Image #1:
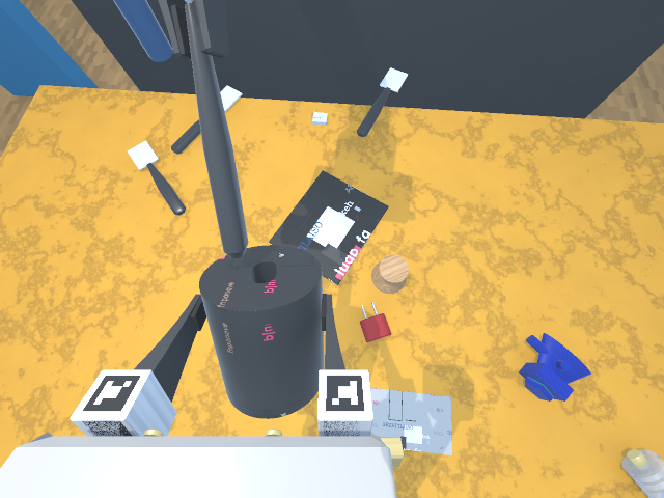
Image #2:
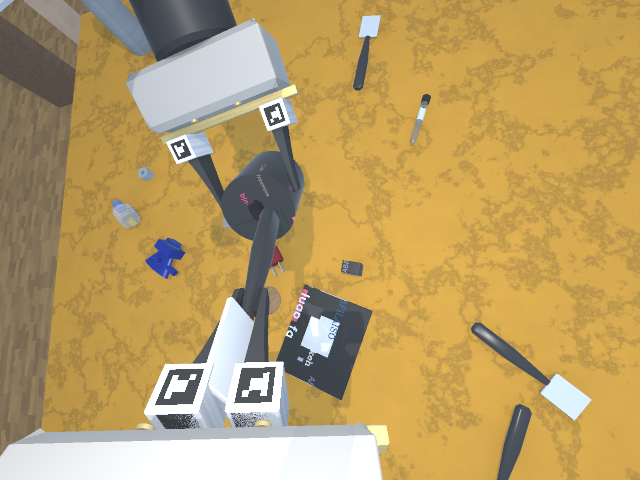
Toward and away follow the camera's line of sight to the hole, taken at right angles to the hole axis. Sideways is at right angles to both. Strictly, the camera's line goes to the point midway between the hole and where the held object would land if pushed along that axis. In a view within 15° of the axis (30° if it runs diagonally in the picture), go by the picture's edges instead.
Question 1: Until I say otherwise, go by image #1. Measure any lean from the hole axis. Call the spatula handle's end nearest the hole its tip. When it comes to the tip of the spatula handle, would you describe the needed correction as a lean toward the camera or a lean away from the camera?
Away
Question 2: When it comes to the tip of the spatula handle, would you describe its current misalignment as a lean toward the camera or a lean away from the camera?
Toward
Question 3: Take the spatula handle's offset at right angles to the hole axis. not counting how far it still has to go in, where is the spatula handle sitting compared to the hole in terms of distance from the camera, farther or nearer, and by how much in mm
farther, 6 mm
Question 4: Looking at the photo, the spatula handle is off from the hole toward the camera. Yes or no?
No
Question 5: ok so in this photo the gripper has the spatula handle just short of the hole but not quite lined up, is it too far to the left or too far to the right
too far to the left
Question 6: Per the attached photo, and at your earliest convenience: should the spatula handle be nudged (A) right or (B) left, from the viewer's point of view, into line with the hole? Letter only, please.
A
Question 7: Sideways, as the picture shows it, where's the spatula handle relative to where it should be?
Too far left
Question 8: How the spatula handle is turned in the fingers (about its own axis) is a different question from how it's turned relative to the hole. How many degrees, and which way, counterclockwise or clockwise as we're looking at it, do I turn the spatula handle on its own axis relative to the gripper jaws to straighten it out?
22 degrees clockwise
